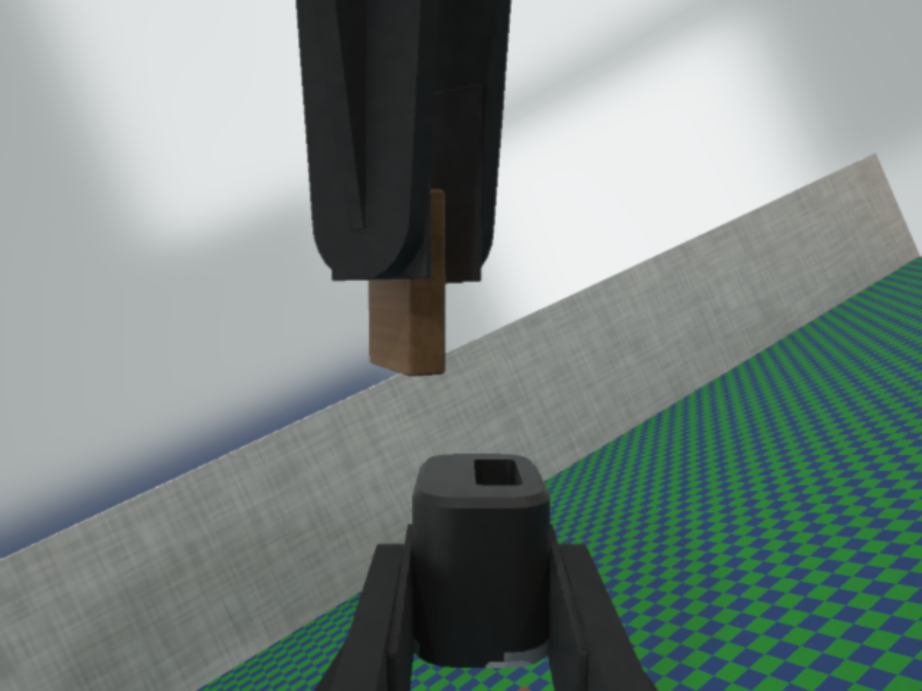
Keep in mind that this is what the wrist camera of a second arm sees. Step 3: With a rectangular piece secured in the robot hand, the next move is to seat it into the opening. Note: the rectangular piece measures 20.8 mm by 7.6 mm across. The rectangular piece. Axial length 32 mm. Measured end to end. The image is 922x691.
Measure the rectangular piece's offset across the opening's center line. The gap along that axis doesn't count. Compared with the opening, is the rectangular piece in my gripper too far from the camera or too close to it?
It's too far from the camera.

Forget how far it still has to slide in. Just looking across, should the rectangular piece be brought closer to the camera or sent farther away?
closer

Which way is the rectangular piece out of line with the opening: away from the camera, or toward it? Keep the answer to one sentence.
It is out of line away from the camera.

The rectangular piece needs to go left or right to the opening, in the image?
Right

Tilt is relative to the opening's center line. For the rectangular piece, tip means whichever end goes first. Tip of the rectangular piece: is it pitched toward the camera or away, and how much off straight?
Away, 3°
